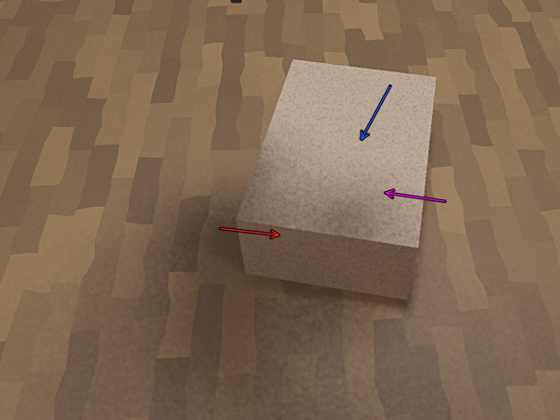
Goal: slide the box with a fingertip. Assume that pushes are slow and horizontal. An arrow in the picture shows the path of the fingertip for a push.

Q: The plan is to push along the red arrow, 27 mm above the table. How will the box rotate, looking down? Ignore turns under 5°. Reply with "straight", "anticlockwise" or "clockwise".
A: anticlockwise

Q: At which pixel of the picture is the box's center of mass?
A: (345, 170)

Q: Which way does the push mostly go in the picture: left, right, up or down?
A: right
